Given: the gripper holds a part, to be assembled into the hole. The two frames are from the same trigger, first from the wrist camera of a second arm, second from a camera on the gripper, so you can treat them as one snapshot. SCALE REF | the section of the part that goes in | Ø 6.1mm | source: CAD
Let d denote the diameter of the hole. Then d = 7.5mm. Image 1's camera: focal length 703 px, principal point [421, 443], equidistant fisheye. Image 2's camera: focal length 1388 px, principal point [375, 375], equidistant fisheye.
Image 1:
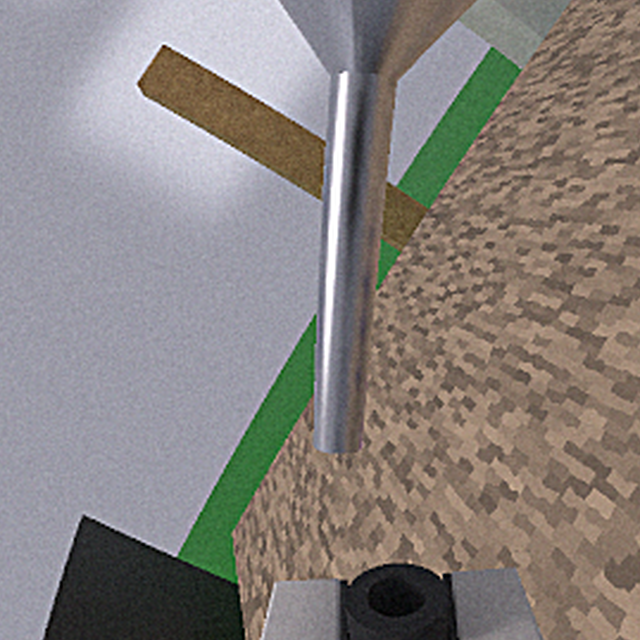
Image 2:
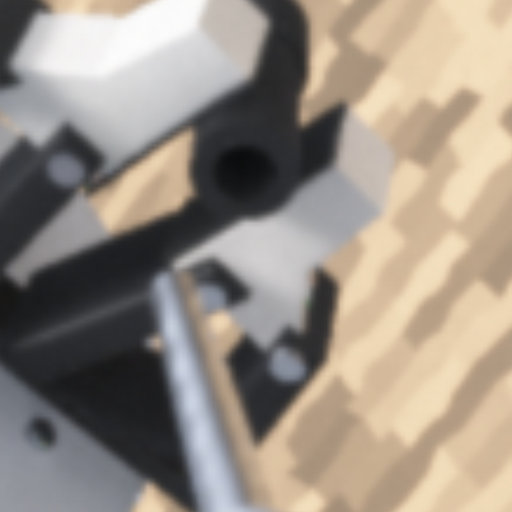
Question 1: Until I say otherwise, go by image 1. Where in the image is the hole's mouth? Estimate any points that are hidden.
[396, 596]
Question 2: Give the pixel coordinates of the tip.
[337, 445]
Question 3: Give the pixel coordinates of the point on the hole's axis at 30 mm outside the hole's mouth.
[383, 377]
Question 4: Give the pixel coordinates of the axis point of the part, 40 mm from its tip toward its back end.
[368, 33]
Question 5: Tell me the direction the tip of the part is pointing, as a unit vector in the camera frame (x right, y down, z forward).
[-0.09, 0.94, 0.34]
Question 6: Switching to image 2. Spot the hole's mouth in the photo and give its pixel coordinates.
[244, 173]
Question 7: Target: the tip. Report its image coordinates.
[174, 292]
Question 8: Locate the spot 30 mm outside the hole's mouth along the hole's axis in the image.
[237, 331]
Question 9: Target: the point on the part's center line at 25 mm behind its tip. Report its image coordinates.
[220, 451]
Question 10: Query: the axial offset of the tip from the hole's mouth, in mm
24.7 mm
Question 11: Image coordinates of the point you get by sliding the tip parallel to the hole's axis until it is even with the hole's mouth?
[188, 166]
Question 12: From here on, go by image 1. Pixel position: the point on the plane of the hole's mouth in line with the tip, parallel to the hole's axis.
[357, 621]
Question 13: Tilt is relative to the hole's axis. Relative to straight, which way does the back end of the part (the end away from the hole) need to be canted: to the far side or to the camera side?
Camera side
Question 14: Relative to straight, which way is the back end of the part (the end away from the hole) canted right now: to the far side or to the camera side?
Far side
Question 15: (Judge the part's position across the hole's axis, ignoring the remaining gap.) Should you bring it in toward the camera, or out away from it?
Out away from it
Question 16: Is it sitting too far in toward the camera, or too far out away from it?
Too far in toward the camera
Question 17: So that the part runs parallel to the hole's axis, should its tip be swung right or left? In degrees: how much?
right, 8°
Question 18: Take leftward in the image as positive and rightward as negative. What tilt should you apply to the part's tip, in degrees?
-8°
